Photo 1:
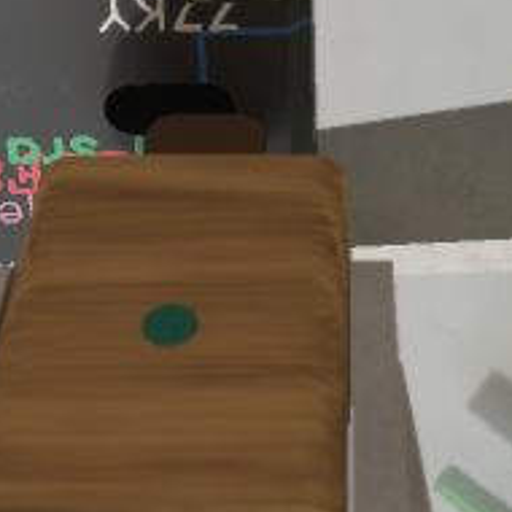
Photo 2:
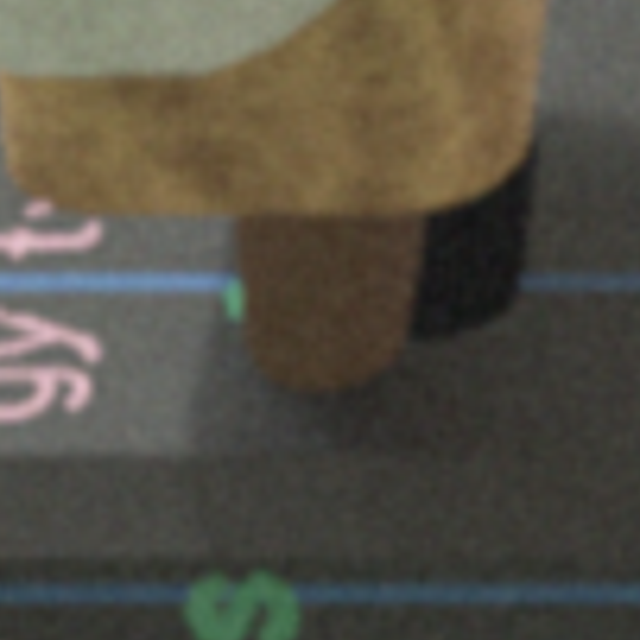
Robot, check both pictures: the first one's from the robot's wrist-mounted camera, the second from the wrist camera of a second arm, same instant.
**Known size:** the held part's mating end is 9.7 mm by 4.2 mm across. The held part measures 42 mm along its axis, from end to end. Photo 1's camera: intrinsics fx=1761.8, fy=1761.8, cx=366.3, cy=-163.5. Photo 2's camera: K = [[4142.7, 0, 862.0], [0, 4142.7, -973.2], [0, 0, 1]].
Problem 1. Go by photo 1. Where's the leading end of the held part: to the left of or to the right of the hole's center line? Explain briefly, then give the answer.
Leading end at (207, 134), hole at (169, 109)
Gap along the axis ≈ 0.2 mm
Pushed straight in, it lands at (207, 132)
Its miss has a component of 40.7 px to the right
Scale that way ≈ 12.54 px/mm
Offset = 40.7 / 12.54 = 3.2 mm
Final answer: right

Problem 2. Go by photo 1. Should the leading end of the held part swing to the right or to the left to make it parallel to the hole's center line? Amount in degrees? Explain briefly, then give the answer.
Leading end at (207, 134)
30 mm back along its center line: (171, 423)
If it were straight, that would be at (177, 416)
The difference has a component of 4.9 px to the left
At about 15.38 px/mm, that's 4.9 / 15.38 = 0.3 mm
Its back end leans asin(0.3 / 30) = 1° that way, so its leading end points to the right
Final answer: left, 1 deg

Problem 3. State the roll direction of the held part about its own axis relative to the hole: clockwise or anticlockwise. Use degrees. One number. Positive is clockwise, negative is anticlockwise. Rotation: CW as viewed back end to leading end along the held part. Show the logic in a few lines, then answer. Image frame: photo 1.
Across its leading end, its midline runs from (150, 134) to (264, 134)
Matched to the hole, that would run from (150, 134) to (264, 134)
So it's rolled about 0°
Final answer: 0

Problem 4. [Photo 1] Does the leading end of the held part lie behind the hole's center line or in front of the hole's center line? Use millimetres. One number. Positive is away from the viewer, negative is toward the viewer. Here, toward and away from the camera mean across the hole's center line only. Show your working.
Photo 1: leading end at (207, 134), hole at (169, 109)
Photo 2: leading end at (339, 277), hole at (439, 217)
Let g be the gap along the axis, d the offset away from photo 1's camera, and s the offset to the right in photo 1
s ≈ 3.2 mm
In photo 1 it looks 1.6 mm out along the axis: 0.6 g + 0.8 d - 0.02 s = 1.6
In photo 2 it looks -2.7 mm across the axis (right is positive): -0.96 d - 0.27 s = -2.7
Solving: g = 0.2 mm, d = 1.9 mm
Final answer: 1.9

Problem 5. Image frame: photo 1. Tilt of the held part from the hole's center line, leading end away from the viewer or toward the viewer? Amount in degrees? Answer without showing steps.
toward, 1 deg

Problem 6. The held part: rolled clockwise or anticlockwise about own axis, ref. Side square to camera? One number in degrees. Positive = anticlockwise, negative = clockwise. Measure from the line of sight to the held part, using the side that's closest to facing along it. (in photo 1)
8
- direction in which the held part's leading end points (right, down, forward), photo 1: [0.00, -0.48, 0.88]
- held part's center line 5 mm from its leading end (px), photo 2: (327, 114)
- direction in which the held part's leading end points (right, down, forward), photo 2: [0.02, 0.94, 0.33]
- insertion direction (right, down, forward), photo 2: [0.00, 0.94, 0.34]
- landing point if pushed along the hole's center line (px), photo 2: (339, 285)
